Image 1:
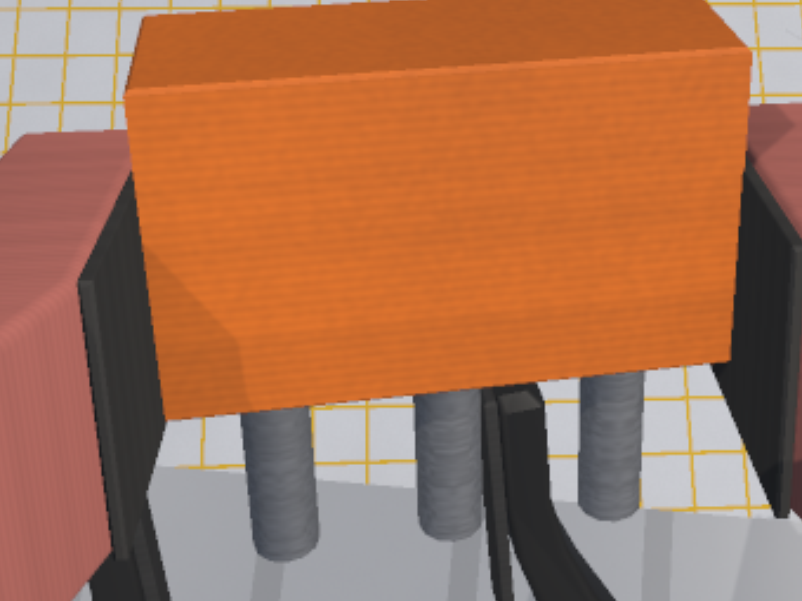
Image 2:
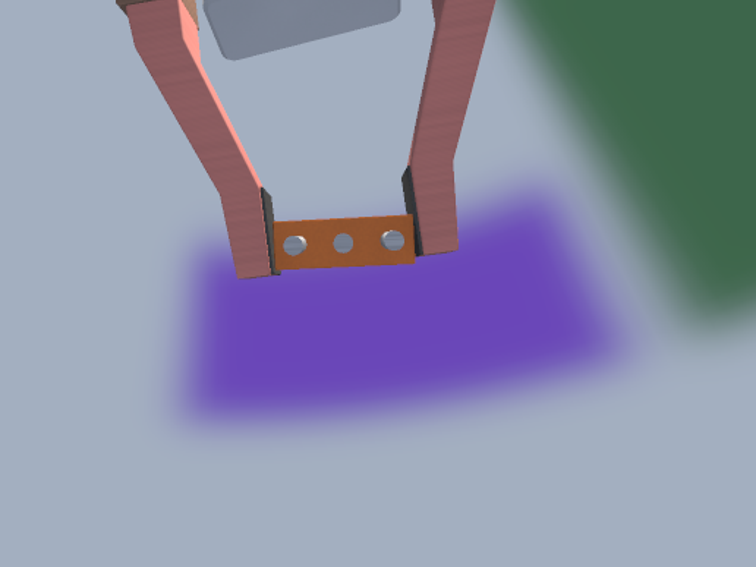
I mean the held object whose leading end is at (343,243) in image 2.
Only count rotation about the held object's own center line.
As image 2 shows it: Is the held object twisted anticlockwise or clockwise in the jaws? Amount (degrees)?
Clockwise, 5 degrees
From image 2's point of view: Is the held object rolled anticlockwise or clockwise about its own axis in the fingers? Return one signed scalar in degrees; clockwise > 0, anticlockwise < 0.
5
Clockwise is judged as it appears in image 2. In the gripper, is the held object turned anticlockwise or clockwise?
Clockwise
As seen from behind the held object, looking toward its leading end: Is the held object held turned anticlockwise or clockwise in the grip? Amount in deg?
Anticlockwise, 5 degrees
